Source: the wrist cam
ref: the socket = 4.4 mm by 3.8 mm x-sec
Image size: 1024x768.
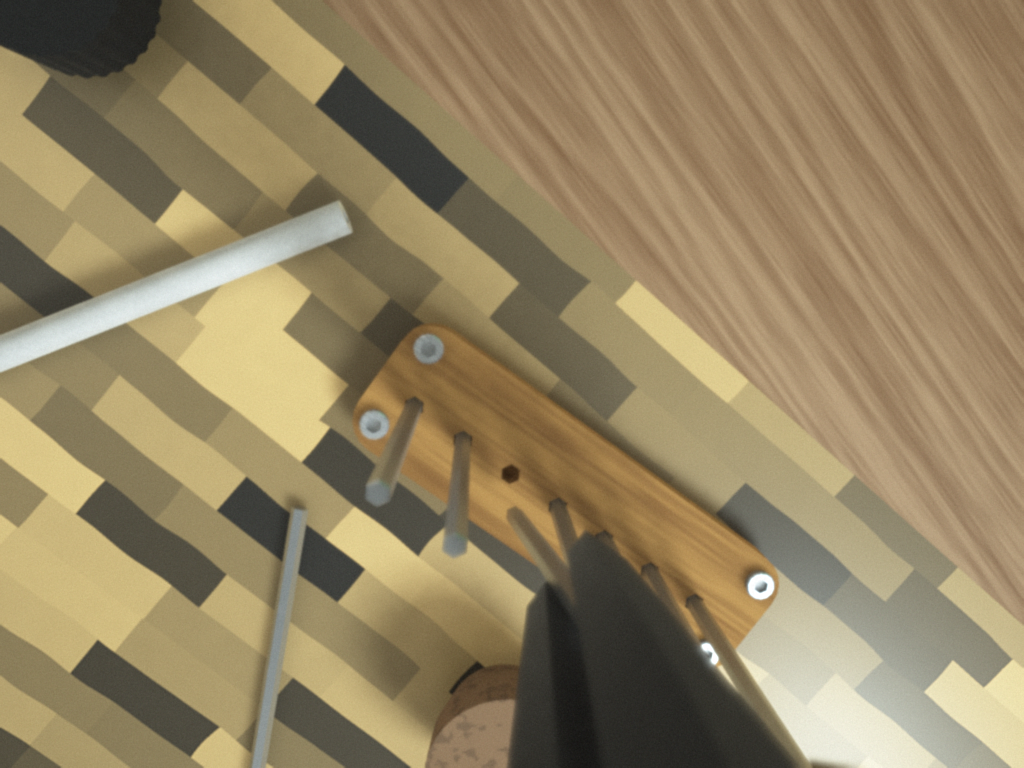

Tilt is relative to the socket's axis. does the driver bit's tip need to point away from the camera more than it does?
no

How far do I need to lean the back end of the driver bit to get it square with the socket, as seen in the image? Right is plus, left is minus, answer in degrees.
-6.4°

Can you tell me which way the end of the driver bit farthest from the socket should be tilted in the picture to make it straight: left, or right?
Left

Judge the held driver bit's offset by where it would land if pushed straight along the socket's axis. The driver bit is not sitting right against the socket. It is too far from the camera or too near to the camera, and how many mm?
Too far from the camera, by 6.4 mm.

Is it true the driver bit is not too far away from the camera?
No
